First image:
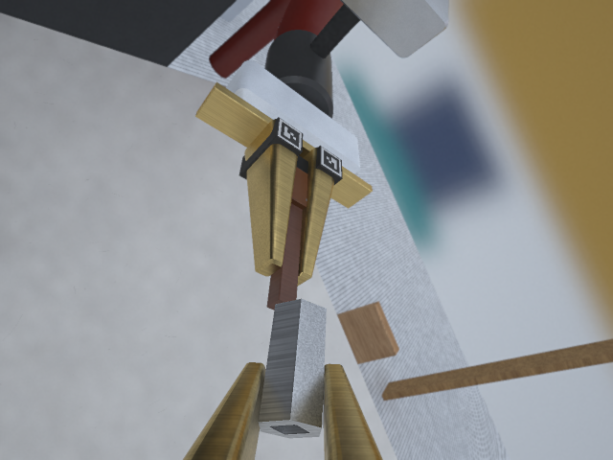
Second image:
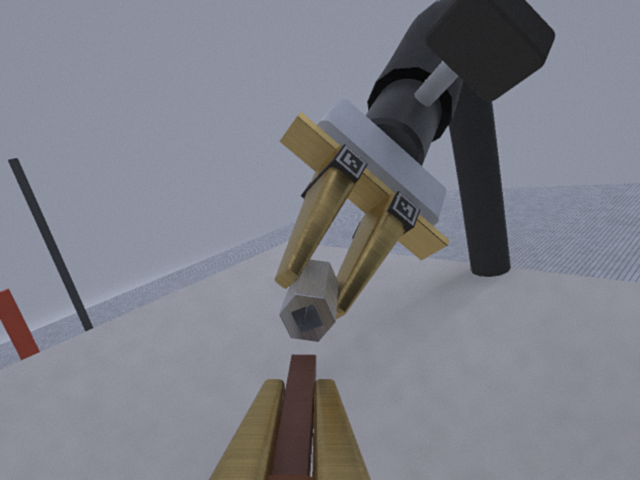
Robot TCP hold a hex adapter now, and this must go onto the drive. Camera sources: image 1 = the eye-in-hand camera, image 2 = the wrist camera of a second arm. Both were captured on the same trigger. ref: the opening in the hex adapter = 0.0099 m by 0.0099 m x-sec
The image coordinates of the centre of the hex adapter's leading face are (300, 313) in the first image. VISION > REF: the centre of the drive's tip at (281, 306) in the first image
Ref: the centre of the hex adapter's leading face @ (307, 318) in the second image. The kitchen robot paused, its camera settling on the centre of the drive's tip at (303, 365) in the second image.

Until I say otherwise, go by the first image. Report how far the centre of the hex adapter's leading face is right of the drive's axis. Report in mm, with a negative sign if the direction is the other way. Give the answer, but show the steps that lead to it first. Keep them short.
Leading end at (300, 313), drive at (281, 306)
Gap along the axis ≈ 8.7 mm
Pushed straight on, it lands at (301, 293)
Its miss has a component of 19.1 px right
Scale that way ≈ 2.38 px/mm
Offset = 19.1 / 2.38 = 8.0 mm
Answer: 8.0

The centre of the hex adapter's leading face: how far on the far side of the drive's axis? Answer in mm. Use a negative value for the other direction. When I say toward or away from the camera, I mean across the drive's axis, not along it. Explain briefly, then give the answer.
The first image: leading end at (300, 313), drive at (281, 306)
The second image: leading end at (307, 318), drive at (303, 365)
Let g be the gap along the axis, d the offset away from the first image's camera, and s the offset to the right in the first image
s ≈ 8.0 mm
In the first image it looks 1.7 mm out along the axis: 0.89 g + 0.46 d - 0.01 s = 1.7
In the second image it looks 17.4 mm out along the axis: 0.55 g - 0.73 d + 0.4 s = 17.4
Solving: g = 8.7 mm, d = -12.9 mm
Answer: -12.9

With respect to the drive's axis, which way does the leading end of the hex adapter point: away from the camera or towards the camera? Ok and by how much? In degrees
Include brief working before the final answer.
Leading end at (300, 313)
30 mm back along its center line: (293, 392)
If it were straight, that would be at (295, 394)
The difference has a component of 1.1 px towards the camera
At about 0.85 px/mm, that's 1.1 / 0.85 = 1.3 mm
Its tail end leans asin(1.3 / 30) = 2° that way, so its leading end points away from the camera
Answer: 2° away

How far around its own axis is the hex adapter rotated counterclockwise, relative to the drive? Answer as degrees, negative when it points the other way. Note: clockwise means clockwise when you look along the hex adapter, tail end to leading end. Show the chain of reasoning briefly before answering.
Across its leading end, its midline runs from (277, 317) to (324, 308)
Matched to the drive, that would run from (284, 322) to (317, 303)
So it's rolled about 23° clockwise
Answer: -23
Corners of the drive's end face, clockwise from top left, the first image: (266, 307), (278, 299), (296, 306), (283, 314)
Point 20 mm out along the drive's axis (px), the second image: (306, 338)
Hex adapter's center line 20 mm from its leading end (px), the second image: (311, 297)
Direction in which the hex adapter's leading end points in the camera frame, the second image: [-0.07, 0.28, -0.96]
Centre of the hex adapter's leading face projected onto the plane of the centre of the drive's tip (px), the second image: (305, 329)

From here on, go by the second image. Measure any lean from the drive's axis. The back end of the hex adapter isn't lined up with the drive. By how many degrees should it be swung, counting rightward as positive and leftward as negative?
-3°
